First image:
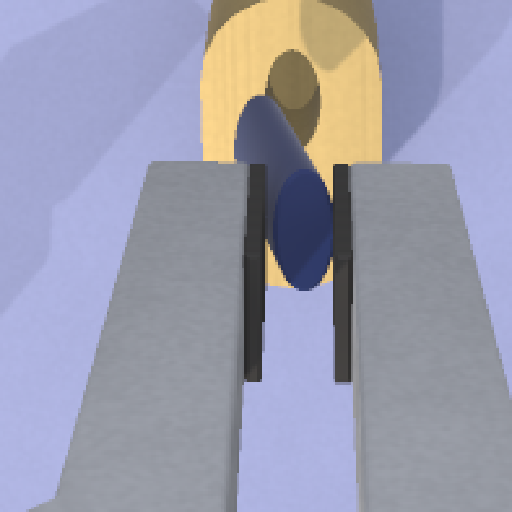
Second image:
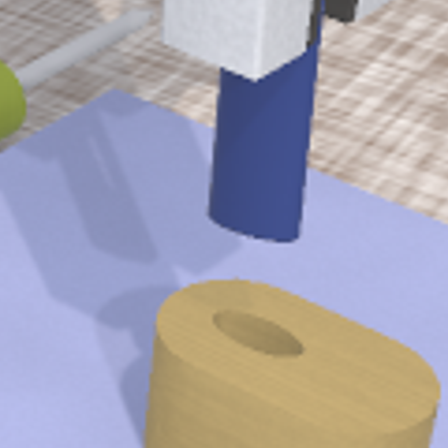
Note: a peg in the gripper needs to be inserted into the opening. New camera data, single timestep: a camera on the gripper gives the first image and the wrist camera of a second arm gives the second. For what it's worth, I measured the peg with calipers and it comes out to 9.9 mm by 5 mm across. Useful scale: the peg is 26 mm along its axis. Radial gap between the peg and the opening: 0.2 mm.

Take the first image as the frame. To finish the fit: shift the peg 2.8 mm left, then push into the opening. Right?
No. That move goes the wrong way. Swing the peg's tail end 8° left and 8° to the far side, pivoting on its tip. Move the peg 2.8 mm right. Then guide it straight in.
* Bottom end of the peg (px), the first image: [261, 147]
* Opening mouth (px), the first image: [292, 100]
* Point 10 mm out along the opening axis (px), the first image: [292, 139]
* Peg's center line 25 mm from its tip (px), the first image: [302, 227]
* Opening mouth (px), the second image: [257, 333]
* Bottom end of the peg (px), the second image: [252, 228]
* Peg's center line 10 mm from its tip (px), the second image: [262, 127]
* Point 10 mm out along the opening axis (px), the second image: [269, 249]
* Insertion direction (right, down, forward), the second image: [-0.07, 0.83, 0.55]
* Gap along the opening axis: 13.4 mm
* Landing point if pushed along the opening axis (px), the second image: [237, 343]
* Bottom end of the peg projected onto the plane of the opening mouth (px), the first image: [263, 95]
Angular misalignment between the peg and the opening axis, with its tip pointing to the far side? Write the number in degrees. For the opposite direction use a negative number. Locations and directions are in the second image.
-11
